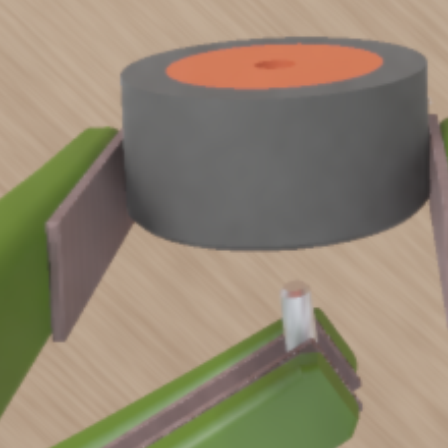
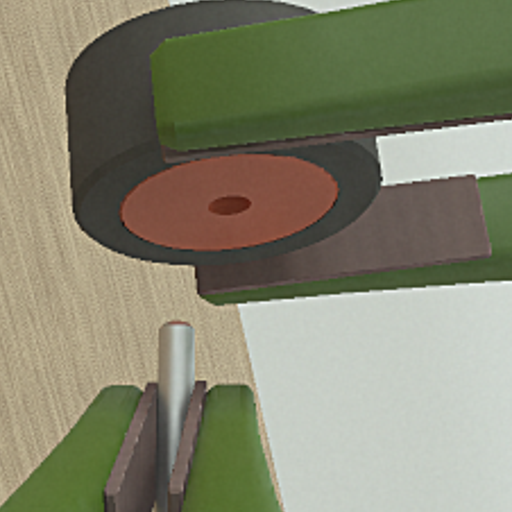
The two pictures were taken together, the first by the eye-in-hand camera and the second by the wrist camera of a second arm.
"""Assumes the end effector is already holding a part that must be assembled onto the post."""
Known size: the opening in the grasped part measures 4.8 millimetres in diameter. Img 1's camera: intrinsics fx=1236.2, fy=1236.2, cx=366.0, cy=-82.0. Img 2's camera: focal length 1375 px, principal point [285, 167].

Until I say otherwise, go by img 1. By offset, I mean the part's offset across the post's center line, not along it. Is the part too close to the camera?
Yes.
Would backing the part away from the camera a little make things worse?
No
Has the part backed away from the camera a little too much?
No
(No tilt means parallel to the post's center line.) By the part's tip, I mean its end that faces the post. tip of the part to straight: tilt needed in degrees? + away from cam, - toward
+5.9°
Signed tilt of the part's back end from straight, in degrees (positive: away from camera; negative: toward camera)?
+5.9°
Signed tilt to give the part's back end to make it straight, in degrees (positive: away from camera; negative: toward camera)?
-5.9°
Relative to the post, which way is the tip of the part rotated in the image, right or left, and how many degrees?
Left, 5.0 degrees
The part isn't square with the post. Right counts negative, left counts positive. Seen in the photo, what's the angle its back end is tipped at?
-5.0°
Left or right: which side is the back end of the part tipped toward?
Right
